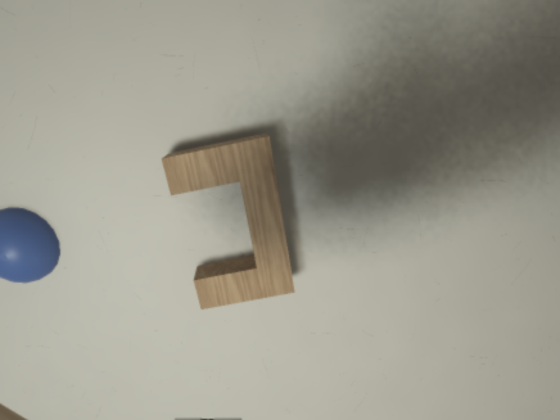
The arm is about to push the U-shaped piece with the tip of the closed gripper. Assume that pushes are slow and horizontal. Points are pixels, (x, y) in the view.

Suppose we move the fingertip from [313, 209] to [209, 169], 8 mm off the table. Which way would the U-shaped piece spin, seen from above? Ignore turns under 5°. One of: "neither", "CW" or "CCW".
CCW
